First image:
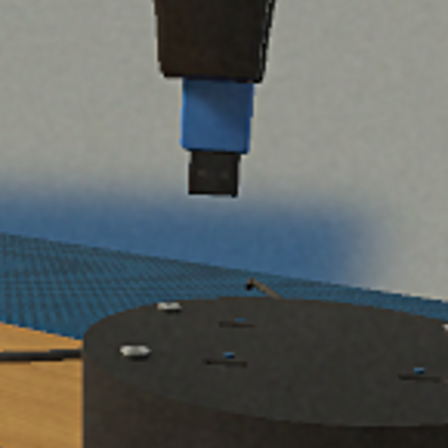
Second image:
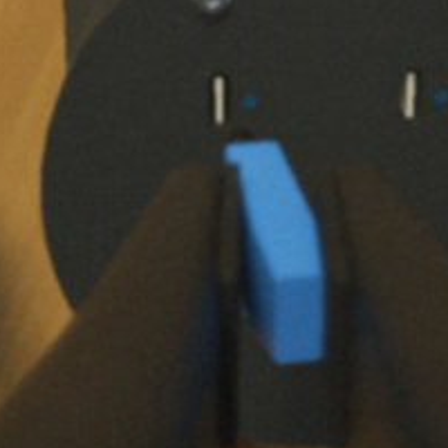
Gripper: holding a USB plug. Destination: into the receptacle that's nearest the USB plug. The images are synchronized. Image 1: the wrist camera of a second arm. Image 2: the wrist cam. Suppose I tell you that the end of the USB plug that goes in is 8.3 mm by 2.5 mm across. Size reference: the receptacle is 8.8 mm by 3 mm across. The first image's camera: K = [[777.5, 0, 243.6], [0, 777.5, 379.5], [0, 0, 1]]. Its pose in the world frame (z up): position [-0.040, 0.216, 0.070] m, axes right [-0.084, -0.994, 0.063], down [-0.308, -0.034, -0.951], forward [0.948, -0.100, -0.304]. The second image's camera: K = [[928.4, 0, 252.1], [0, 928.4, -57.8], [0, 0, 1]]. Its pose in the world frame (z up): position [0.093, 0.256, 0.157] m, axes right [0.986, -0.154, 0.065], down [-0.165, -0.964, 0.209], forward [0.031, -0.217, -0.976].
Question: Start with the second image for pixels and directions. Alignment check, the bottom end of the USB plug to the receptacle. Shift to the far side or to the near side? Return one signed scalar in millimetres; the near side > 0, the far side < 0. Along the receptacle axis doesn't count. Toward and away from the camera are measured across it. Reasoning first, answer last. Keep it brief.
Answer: The second image: leading end at (241, 161), receptacle at (219, 102)
The first image: leading end at (212, 195), receptacle at (226, 363)
Let g be the gap along the axis, d the offset away from the second image's camera, and s the offset to the right in the second image
s ≈ 2.0 mm
In the second image it looks 6.8 mm out along the axis: 0.37 g + 0.93 d - 0.02 s = 6.8
In the first image it looks 27.3 mm out along the axis: 0.96 g + 0.28 s = 27.3
Solving: g = 27.9 mm, d = -3.7 mm
Final answer: -3.7
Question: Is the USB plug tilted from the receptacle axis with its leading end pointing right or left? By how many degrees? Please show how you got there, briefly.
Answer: Leading end at (241, 161)
20 mm back along its center line: (275, 255)
If it were straight, that would be at (252, 256)
The difference has a component of 22.9 px right
At about 10.85 px/mm, that's 22.9 / 10.85 = 2.1 mm
Its back end leans asin(2.1 / 20) = 6° that way, so its leading end points left
Final answer: Left, 6 degrees
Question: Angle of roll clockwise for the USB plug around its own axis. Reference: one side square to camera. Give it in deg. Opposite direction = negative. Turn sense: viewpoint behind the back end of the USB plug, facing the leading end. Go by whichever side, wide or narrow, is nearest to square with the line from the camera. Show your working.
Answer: Across its leading end, its midline runs from (230, 162) to (252, 160)
Square to the camera, that would run from (230, 165) to (251, 157)
So it's rolled about 18° clockwise
Final answer: 18
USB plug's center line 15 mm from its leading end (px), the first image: (218, 99)
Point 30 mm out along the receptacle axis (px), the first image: (237, 184)
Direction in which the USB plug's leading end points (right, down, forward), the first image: [-0.07, 0.98, 0.20]
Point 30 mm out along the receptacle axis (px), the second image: (227, 203)
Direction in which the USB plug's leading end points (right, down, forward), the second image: [-0.17, -0.20, 0.96]
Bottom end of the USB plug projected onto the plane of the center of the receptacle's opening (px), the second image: (230, 75)
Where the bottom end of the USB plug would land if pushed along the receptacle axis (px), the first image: (204, 358)
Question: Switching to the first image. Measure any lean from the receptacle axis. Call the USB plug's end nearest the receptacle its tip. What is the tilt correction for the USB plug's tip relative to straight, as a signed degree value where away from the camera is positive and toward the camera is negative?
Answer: +6°
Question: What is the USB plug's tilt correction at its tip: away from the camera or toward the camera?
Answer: The tip needs 6° away from the camera.
